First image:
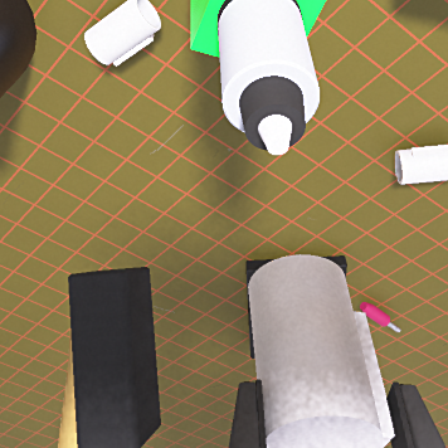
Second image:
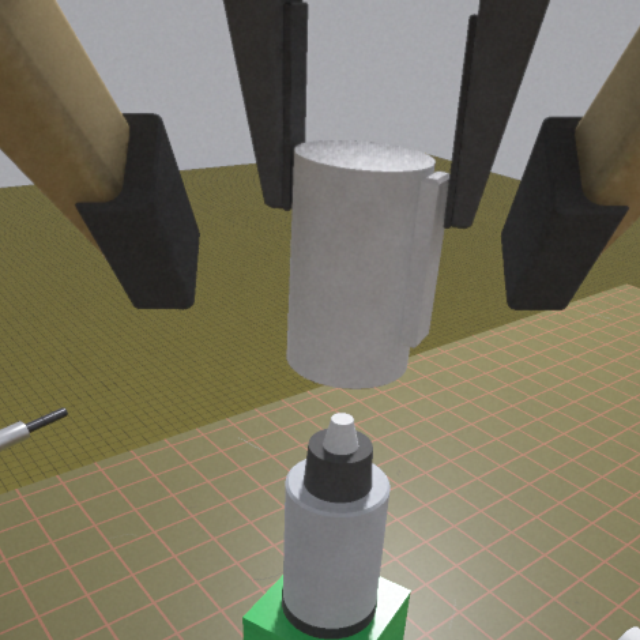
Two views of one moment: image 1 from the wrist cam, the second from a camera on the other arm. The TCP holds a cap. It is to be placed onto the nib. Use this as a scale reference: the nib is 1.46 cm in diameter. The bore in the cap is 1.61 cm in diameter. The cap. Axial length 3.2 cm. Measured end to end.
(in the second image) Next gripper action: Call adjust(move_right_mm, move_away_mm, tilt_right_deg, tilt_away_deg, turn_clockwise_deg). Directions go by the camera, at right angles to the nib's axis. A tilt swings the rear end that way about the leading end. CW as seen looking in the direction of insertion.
adjust(-0.1, 17.7, -1, 0, 0)
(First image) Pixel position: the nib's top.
[277, 147]
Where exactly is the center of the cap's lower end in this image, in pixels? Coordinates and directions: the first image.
[296, 284]
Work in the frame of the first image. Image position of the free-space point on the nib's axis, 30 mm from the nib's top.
[295, 260]
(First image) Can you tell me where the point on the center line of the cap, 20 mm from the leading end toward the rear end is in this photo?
[311, 376]
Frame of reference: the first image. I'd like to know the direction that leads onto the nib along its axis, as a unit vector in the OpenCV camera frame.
[0.01, -0.66, 0.75]
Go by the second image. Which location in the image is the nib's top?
[342, 418]
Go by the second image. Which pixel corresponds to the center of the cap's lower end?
[347, 360]
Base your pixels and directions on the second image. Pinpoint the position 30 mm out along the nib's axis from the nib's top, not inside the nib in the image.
[352, 275]
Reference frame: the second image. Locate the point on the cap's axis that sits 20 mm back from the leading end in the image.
[357, 239]
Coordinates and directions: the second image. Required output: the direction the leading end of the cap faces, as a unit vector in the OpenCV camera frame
[-0.08, 0.85, 0.51]
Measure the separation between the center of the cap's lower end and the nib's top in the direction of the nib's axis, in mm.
22
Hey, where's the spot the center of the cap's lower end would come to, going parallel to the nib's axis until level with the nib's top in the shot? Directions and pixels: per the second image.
[339, 470]
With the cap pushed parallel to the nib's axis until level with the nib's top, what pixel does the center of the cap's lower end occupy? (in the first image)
[284, 204]
